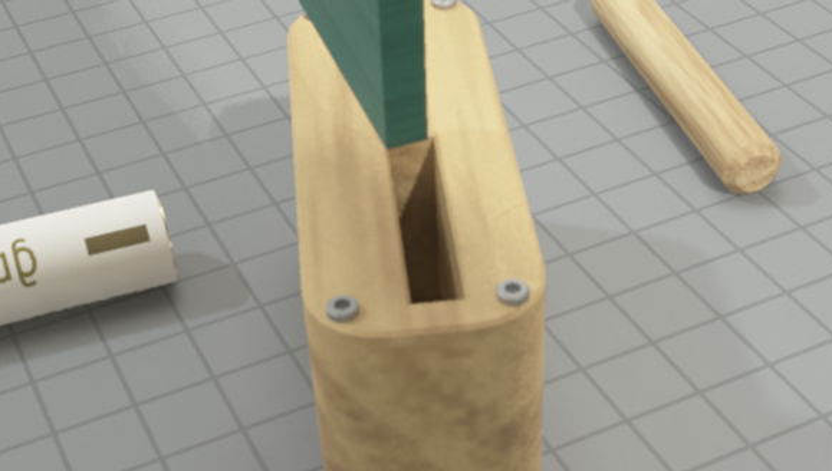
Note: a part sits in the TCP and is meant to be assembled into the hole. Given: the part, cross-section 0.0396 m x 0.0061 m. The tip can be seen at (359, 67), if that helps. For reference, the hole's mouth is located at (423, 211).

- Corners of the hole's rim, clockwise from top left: (386, 137), (433, 133), (465, 296), (410, 301)
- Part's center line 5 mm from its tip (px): (357, 38)
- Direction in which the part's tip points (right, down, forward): [0.03, 0.70, 0.72]
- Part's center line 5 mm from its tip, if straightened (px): (357, 36)
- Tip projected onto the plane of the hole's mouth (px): (368, 177)
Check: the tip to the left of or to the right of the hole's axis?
Left
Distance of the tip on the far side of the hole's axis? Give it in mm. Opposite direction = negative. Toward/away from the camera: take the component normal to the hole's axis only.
10
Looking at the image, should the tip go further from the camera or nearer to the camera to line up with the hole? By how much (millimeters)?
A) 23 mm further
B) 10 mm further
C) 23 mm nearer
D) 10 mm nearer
D
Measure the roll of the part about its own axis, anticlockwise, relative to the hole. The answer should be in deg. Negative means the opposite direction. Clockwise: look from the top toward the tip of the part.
15
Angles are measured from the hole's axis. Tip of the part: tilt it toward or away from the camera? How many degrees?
Toward, 4°
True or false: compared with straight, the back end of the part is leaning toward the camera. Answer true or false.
true
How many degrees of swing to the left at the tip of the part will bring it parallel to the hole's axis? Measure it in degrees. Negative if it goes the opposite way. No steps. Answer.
-1
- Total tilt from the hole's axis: 4°
